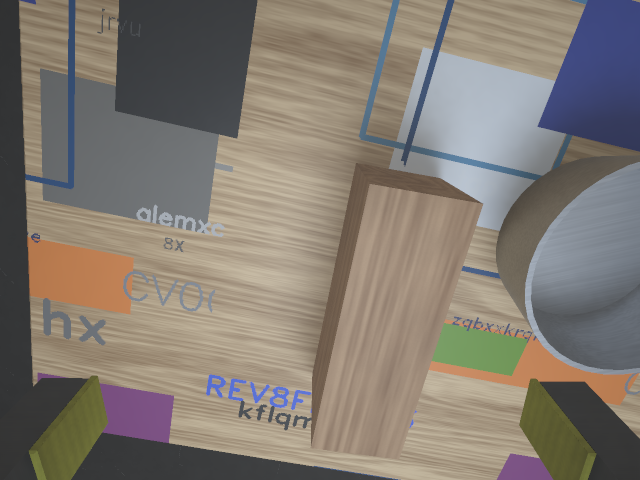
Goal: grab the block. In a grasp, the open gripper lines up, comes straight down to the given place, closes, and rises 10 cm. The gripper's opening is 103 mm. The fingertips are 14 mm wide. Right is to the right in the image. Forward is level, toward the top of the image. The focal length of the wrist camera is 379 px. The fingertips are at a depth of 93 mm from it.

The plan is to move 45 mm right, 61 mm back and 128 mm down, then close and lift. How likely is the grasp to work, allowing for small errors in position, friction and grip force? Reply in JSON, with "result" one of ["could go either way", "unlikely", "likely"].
{"result": "likely"}
